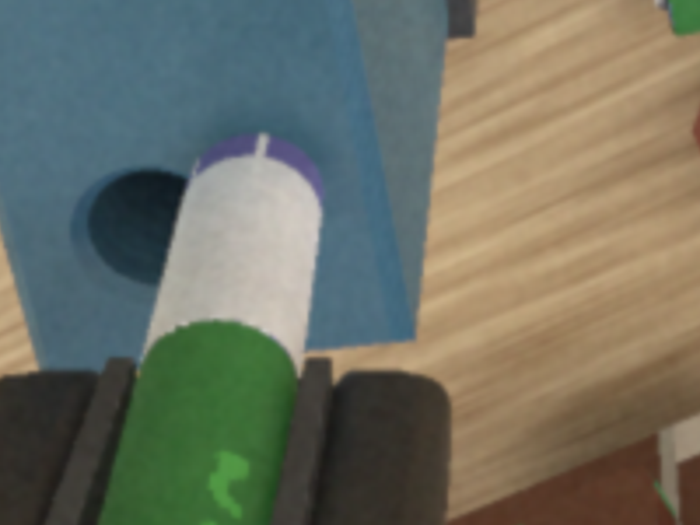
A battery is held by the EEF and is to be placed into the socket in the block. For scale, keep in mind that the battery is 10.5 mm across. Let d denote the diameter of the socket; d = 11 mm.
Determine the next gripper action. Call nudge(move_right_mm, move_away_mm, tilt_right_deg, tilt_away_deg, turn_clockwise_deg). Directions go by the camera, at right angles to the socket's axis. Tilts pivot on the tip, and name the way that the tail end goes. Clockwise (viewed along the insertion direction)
nudge(-6.6, 7.9, -2, 1, 0)
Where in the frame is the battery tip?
(256, 189)
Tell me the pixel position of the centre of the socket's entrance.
(153, 237)
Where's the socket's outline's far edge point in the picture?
(136, 291)
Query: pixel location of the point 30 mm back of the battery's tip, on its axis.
(200, 476)
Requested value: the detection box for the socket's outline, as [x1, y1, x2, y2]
[84, 178, 222, 294]
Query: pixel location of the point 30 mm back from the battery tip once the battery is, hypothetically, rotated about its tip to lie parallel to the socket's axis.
(178, 478)
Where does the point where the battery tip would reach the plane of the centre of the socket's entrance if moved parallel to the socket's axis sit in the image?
(259, 179)
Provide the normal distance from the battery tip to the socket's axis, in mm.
10 mm
